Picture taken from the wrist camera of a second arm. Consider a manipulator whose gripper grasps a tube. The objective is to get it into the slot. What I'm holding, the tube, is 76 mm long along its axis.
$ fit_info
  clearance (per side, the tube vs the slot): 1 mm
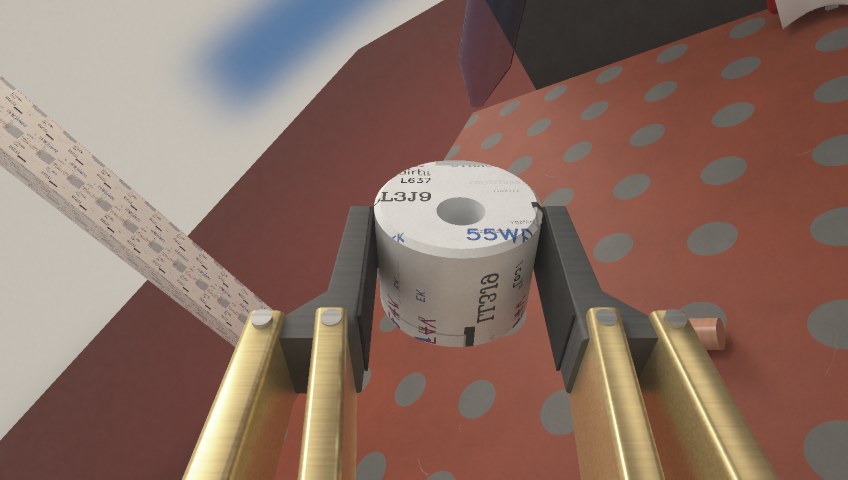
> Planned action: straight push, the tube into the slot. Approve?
Not yet. Swing the tube's tail end 6.8 degrees to the left and 3.3 degrees away from the viewer, pivoting on its tip. Shift the tube 2.2 mm to the left and 4.7 mm away from the viewer. Then push it straight in.
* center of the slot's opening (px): (460, 210)
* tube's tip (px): (476, 104)
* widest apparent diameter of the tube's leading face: 13 px
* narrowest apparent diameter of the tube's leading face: 6 px
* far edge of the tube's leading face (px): (476, 101)
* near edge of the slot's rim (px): (459, 225)
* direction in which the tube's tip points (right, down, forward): [-0.11, 0.73, 0.67]
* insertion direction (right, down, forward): [0.00, 0.78, 0.62]
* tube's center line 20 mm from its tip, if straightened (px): (482, 11)
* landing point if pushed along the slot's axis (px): (468, 221)
